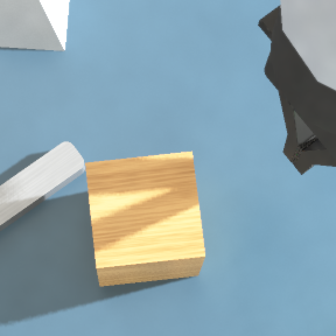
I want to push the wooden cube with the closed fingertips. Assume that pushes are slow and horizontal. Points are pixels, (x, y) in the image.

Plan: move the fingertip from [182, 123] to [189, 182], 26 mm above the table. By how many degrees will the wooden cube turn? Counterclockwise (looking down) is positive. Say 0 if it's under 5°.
-23
